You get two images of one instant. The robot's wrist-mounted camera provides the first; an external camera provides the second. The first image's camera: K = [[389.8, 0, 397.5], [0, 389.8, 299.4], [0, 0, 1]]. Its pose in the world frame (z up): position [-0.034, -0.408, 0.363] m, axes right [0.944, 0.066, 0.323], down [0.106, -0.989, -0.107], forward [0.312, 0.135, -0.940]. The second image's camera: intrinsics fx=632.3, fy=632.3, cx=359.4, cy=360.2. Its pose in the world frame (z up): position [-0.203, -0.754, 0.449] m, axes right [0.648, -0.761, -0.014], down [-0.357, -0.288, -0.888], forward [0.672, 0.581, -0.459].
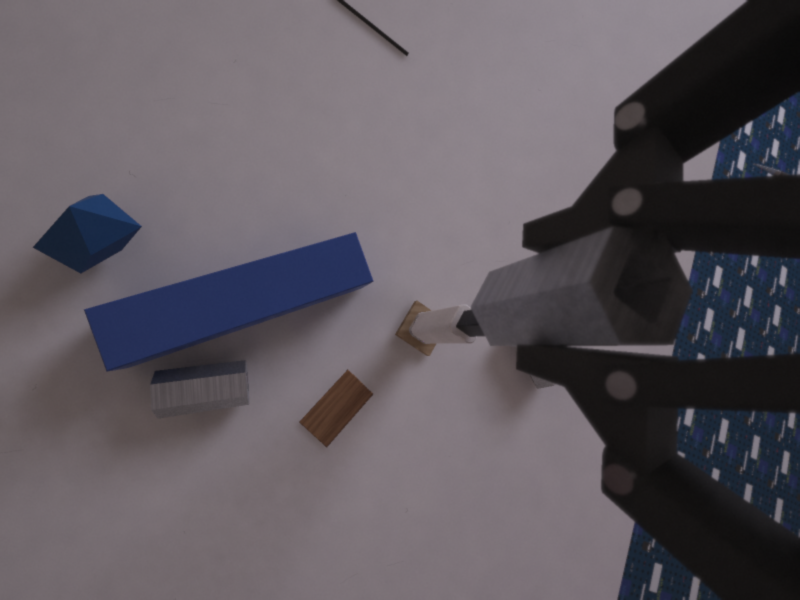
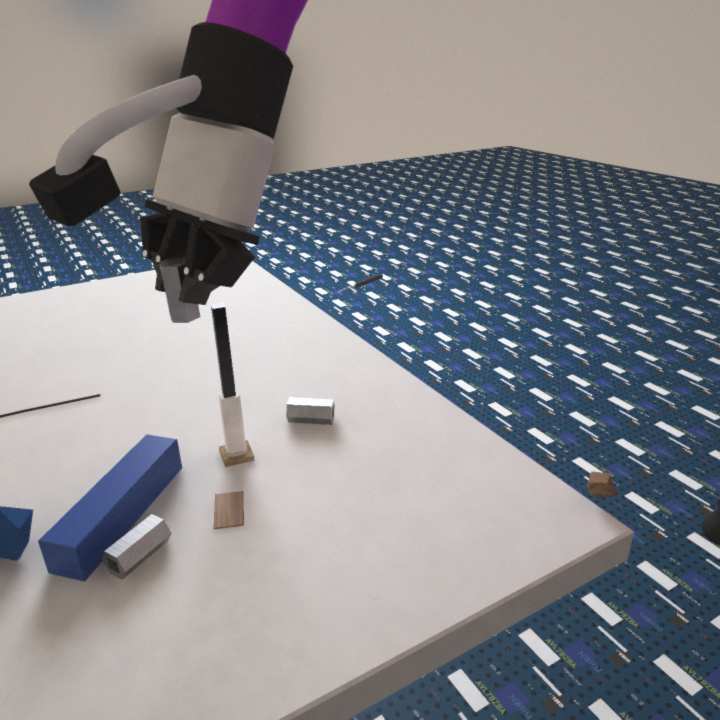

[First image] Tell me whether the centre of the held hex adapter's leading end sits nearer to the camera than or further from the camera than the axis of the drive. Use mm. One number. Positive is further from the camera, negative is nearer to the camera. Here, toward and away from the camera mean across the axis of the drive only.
-30.4

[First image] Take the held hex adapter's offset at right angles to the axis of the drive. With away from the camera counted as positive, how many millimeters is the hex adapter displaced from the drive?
-30.4 mm

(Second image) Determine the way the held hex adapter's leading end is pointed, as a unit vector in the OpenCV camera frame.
[0.04, 0.88, 0.47]

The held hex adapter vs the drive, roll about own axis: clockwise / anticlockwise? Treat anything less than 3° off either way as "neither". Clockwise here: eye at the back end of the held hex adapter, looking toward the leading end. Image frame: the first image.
neither

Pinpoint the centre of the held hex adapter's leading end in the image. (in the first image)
(507, 309)

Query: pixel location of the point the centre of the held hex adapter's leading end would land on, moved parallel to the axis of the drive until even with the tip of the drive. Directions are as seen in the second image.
(185, 319)

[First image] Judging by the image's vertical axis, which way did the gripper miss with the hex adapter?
Up

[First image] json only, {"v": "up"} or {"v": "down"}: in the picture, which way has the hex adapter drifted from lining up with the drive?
{"v": "up"}

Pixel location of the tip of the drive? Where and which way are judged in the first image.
(593, 311)

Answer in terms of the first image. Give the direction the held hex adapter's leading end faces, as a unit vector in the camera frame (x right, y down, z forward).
[-0.29, 0.12, 0.95]

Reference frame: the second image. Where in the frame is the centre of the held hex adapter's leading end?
(185, 317)

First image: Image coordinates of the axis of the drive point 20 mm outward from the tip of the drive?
(657, 304)

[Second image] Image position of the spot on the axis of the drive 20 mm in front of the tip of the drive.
(214, 279)

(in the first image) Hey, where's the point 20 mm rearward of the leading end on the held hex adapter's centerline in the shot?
(559, 300)

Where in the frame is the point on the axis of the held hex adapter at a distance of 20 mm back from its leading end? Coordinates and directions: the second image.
(180, 290)

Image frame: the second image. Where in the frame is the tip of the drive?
(218, 305)

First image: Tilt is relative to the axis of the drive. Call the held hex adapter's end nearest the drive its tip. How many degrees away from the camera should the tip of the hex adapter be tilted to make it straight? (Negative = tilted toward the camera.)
-2°

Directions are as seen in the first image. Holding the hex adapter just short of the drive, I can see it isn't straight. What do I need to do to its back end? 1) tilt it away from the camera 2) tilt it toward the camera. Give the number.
1

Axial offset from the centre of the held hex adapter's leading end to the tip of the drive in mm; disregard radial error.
1.6 mm

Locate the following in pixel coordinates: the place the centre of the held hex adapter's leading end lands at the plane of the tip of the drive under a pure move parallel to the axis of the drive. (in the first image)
(504, 309)

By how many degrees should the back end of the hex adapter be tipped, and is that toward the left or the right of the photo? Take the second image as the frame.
2°, toward the right.
